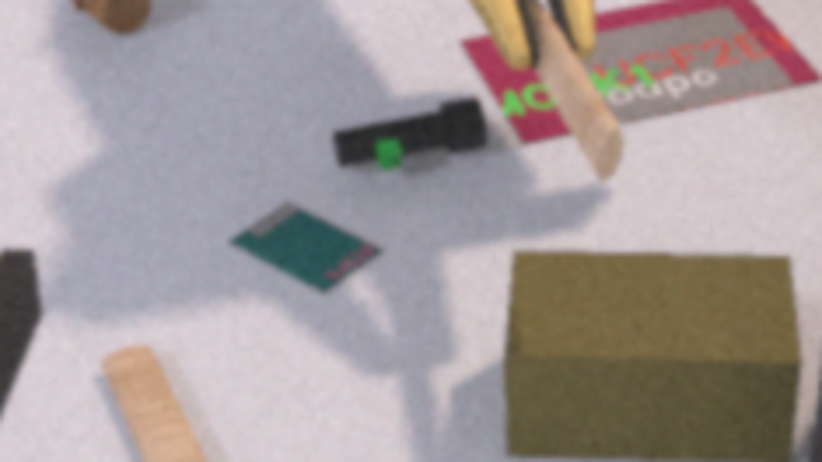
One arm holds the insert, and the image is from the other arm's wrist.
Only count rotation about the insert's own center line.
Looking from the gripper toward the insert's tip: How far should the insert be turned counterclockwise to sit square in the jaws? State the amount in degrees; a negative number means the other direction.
-12
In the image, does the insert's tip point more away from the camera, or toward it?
Toward
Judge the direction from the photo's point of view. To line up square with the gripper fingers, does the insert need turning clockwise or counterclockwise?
Counterclockwise
